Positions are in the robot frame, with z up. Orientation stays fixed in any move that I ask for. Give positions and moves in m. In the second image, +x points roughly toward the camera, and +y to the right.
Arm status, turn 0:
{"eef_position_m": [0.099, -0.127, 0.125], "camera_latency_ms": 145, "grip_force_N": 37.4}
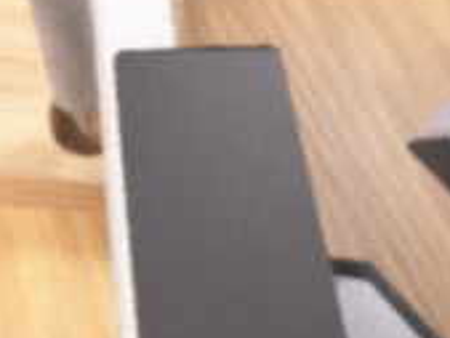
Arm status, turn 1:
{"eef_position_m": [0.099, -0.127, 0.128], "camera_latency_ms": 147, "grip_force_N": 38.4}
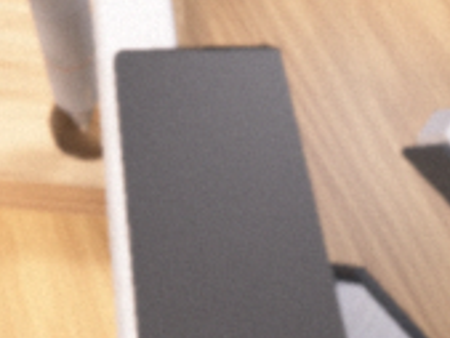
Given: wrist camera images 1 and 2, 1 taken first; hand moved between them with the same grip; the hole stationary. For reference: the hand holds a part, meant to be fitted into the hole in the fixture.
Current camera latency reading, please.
147 ms
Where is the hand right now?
[0.099, -0.127, 0.128]
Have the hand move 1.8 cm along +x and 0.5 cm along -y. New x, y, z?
[0.117, -0.132, 0.128]
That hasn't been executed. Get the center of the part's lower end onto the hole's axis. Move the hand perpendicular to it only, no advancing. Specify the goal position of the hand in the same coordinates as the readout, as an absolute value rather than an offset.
[0.095, -0.126, 0.128]
